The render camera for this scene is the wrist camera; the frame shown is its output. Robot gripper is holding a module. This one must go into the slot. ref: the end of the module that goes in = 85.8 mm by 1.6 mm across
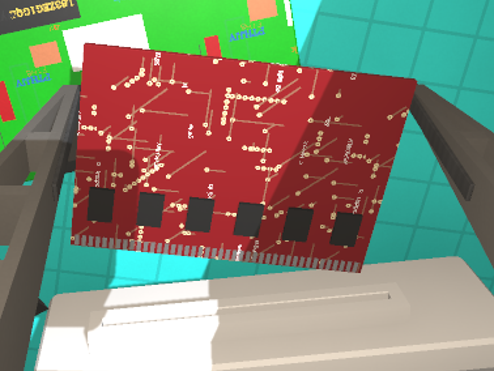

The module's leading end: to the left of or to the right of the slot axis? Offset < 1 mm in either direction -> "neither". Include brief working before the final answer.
Leading end at [216, 257], slot at [246, 308]
Gap along the axis ≈ 17.6 mm
Pushed straight in, it lands at [220, 307]
Its miss has a component of 26.1 px to the left
Scale that way ≈ 3.33 px/mm
Offset = 26.1 / 3.33 = 7.8 mm
So: Left
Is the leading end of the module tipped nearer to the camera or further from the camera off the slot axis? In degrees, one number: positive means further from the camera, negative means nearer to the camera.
4
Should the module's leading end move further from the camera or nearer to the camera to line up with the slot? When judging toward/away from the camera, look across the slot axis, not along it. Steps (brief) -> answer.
Leading end at [216, 257], slot at [246, 308]
Gap along the axis ≈ 17.6 mm
Pushed straight in, it lands at [220, 307]
Its miss has a component of 2.0 px further from the camera
Scale that way ≈ 2.27 px/mm
Offset = 2.0 / 2.27 = 0.9 mm
So: Nearer
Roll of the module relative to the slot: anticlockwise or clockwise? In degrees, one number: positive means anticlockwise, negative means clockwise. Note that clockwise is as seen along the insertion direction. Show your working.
Across its leading end, its midline runs from [77, 244] to [352, 271]
Matched to the slot, that would run from [77, 247] to [351, 267]
So it's rolled about 2° clockwise
So: -2
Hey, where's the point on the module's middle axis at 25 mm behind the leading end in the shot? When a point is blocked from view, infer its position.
[229, 186]
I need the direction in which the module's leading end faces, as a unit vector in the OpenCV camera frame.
[-0.11, 0.92, 0.38]
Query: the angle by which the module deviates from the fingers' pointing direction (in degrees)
97
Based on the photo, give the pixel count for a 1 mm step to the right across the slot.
3.3
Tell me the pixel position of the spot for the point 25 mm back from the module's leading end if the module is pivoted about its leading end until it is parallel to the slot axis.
[210, 182]
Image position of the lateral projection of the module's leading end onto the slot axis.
[243, 258]
